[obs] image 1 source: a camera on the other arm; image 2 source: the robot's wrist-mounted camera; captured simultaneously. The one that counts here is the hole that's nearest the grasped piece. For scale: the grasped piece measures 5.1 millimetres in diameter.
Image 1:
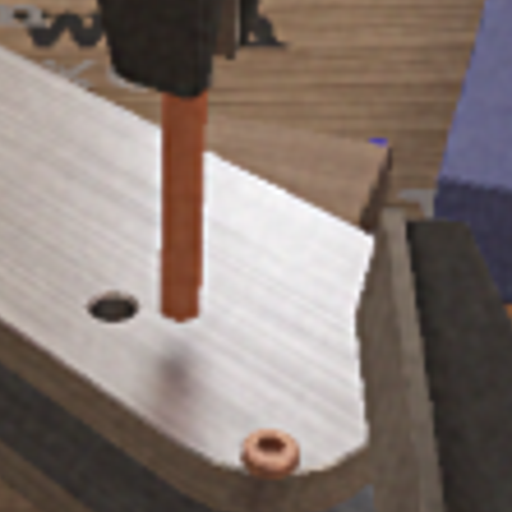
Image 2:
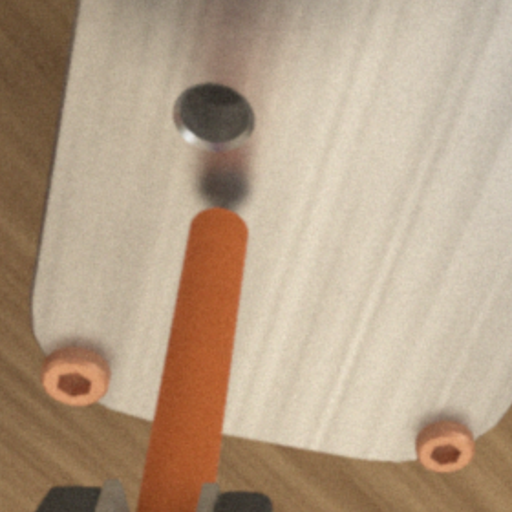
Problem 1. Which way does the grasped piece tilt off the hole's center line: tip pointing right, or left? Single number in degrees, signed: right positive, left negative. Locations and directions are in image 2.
1

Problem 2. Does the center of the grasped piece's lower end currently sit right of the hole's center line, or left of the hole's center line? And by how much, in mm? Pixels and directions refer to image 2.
Right, 2 mm

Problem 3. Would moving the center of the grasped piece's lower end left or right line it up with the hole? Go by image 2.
Left

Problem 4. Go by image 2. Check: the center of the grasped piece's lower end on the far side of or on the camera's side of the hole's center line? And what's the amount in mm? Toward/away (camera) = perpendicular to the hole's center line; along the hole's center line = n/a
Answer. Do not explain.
Far side, 9 mm

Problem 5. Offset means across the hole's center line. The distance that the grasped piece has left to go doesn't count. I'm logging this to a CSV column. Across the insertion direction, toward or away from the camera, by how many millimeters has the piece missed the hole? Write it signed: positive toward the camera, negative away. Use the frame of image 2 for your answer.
-9
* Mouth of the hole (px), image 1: (113, 306)
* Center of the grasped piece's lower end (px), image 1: (180, 309)
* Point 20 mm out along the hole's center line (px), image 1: (114, 169)
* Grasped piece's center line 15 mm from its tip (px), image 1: (182, 205)
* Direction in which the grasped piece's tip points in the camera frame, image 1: [0.00, 0.89, 0.46]
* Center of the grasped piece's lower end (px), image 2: (219, 231)
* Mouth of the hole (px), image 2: (214, 117)
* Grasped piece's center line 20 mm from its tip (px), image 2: (193, 389)
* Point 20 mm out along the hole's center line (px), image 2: (192, 266)
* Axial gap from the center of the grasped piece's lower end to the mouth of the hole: 3 mm
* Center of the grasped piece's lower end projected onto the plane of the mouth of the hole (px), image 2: (222, 209)
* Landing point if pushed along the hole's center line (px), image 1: (179, 330)

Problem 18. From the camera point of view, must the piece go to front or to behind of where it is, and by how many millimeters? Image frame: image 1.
To behind, 5 mm
